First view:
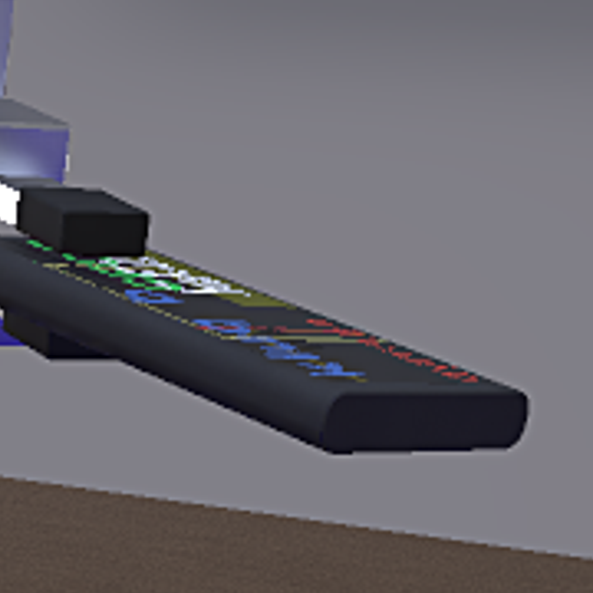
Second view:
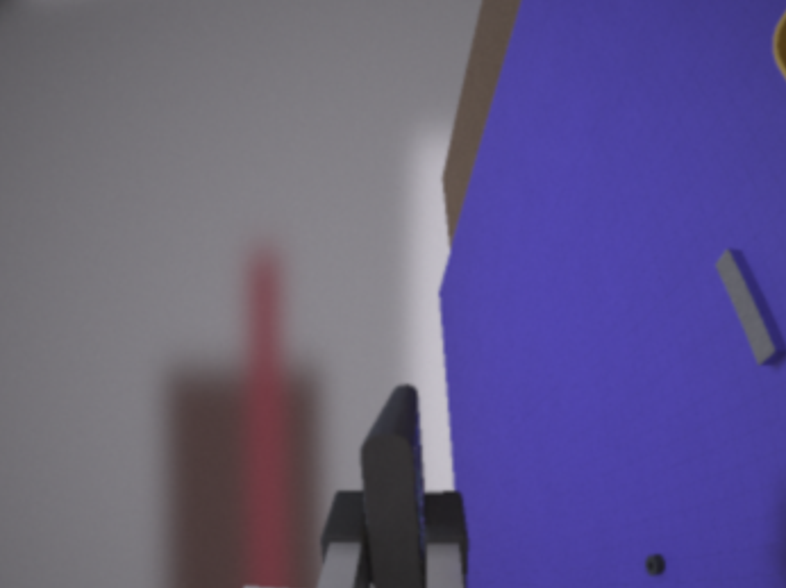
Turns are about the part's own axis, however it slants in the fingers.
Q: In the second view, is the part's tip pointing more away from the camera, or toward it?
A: Away

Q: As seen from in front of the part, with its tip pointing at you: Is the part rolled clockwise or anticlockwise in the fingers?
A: Clockwise

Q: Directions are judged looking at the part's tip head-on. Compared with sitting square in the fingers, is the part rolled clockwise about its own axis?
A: Yes

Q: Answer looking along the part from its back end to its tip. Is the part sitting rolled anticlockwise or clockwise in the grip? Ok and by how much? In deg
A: Anticlockwise, 4°

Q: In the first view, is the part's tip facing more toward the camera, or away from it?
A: Toward
